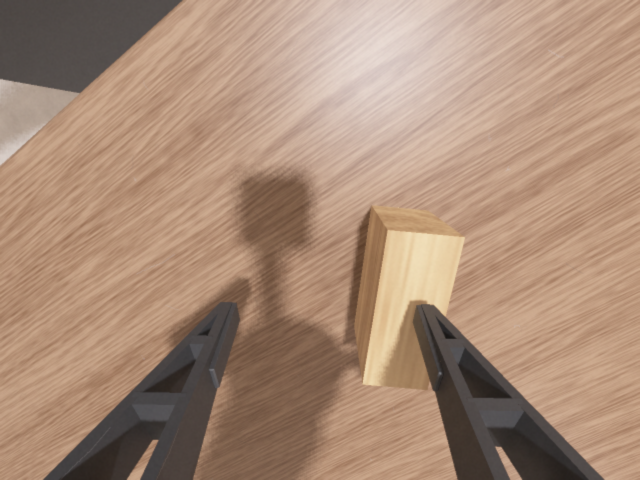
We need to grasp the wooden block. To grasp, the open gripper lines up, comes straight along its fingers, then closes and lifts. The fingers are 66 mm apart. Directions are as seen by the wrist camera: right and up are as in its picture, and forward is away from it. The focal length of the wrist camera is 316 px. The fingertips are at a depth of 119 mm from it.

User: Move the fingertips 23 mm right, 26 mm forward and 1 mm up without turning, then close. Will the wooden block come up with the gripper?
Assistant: Yes
